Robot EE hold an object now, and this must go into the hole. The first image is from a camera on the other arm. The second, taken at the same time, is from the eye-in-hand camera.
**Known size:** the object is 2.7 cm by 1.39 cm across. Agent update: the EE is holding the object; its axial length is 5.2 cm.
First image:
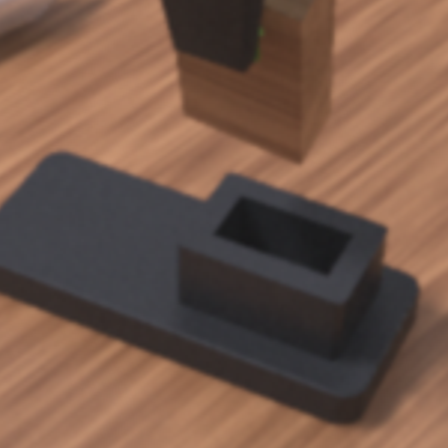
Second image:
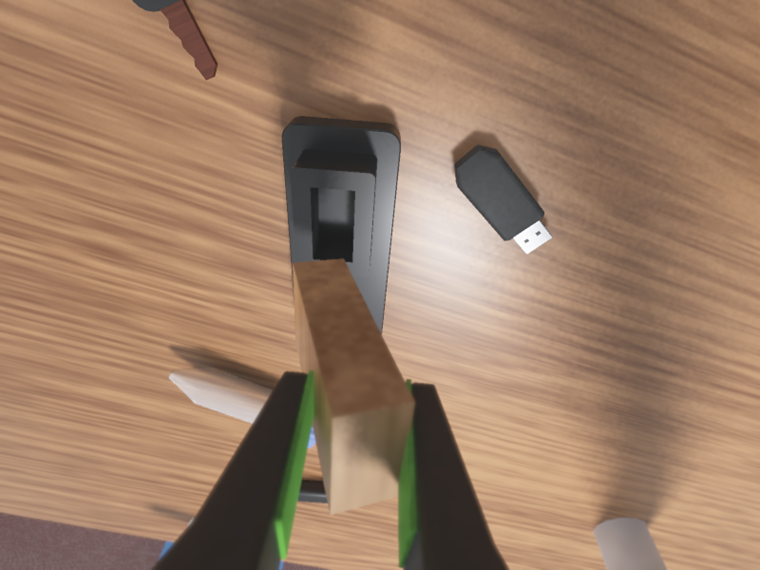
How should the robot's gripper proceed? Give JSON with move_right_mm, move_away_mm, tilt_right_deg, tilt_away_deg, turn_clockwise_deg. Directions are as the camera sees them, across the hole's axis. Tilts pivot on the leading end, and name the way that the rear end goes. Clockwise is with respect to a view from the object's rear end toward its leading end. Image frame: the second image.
{"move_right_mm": -1.7, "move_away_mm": -7.3, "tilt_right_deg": -17, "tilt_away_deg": 10, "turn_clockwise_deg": -1}
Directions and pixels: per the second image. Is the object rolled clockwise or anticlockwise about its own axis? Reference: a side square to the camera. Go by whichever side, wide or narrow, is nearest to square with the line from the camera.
clockwise
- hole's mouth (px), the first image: [283, 235]
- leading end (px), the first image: [257, 114]
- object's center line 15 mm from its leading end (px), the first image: [255, 75]
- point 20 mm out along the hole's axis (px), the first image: [287, 166]
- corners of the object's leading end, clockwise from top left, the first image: [214, 64], [331, 113], [301, 166], [183, 115]
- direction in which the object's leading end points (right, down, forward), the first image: [0.02, 0.44, 0.90]
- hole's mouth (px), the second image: [332, 227]
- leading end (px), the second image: [318, 302]
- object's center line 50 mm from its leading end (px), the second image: [366, 452]
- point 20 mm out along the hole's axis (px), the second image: [324, 259]
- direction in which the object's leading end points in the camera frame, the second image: [-0.30, -0.50, 0.81]
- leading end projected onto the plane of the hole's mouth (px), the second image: [332, 246]
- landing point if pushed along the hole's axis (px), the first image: [252, 224]
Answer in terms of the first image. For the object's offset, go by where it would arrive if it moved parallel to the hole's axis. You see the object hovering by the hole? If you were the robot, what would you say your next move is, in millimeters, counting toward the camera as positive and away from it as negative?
+3 mm
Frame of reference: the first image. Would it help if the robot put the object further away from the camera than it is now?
No
